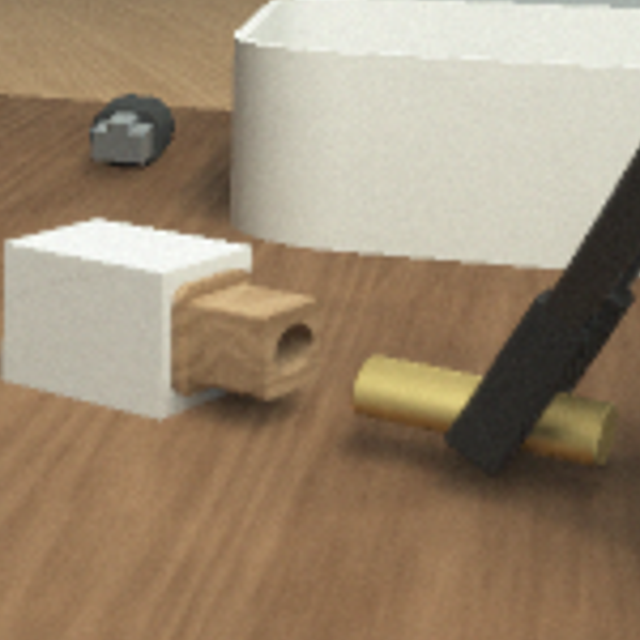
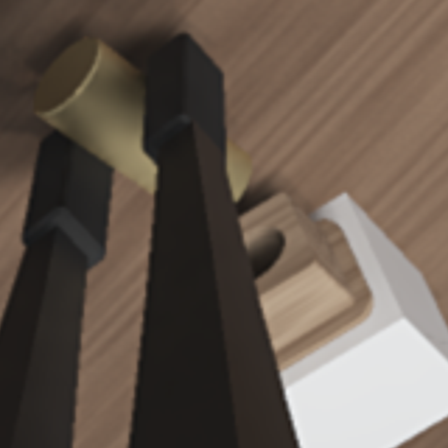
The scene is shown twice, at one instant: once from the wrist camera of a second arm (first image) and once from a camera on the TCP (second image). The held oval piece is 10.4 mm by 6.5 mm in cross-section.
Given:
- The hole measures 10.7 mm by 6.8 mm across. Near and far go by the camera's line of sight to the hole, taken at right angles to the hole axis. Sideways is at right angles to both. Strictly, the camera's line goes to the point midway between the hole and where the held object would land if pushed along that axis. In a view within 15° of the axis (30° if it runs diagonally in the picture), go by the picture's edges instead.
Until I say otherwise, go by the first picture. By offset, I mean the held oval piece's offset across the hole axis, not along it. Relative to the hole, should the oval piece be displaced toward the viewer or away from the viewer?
Away from the viewer

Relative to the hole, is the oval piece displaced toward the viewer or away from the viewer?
Toward the viewer

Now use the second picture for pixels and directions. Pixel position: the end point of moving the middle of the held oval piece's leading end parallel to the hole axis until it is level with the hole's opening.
x=266, y=231

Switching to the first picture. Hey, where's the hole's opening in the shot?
x=294, y=348

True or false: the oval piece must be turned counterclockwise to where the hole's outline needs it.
False

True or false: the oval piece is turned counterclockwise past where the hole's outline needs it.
True

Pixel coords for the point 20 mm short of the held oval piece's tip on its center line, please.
x=520, y=417

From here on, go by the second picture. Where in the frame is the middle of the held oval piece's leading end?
x=221, y=188

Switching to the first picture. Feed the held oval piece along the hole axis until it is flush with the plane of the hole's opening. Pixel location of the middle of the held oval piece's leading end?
x=281, y=366

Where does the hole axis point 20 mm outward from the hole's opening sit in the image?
x=434, y=377

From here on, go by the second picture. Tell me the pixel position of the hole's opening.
x=248, y=257

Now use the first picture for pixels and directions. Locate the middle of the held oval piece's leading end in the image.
x=365, y=384

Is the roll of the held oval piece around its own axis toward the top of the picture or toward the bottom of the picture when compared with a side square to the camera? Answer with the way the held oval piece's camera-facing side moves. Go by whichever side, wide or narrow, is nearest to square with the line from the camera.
Down

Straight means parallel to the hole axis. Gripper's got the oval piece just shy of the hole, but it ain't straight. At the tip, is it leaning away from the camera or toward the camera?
Toward

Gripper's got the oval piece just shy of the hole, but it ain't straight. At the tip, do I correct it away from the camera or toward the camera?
Away

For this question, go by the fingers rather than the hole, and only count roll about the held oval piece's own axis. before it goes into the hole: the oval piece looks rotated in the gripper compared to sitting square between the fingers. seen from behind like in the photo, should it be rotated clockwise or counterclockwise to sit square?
clockwise

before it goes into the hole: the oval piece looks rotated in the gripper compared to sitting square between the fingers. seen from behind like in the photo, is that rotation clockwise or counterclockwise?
counterclockwise

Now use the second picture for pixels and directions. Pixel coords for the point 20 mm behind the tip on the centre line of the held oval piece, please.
x=122, y=117

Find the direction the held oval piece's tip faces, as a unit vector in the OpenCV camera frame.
[0.56, 0.54, 0.62]
